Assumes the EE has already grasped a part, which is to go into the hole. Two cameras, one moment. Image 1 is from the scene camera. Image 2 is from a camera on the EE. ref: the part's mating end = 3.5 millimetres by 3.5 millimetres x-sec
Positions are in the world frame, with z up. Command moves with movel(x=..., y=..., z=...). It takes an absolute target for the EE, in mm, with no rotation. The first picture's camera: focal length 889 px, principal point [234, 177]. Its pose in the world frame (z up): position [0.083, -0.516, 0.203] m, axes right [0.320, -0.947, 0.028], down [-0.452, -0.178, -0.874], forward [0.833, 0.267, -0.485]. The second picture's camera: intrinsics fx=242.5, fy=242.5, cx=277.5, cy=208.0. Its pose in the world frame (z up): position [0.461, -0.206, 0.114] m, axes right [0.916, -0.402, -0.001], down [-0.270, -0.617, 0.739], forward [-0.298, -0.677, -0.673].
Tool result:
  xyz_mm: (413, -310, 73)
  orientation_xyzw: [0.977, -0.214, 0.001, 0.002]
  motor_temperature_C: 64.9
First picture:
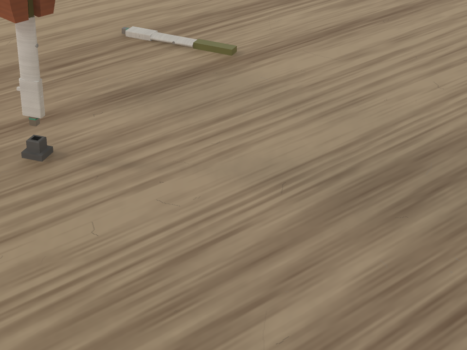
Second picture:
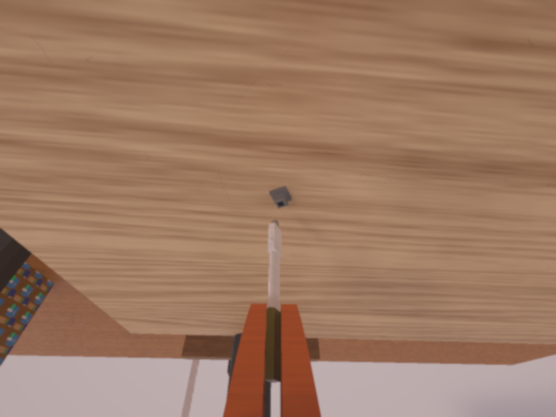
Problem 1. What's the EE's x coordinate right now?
413 mm
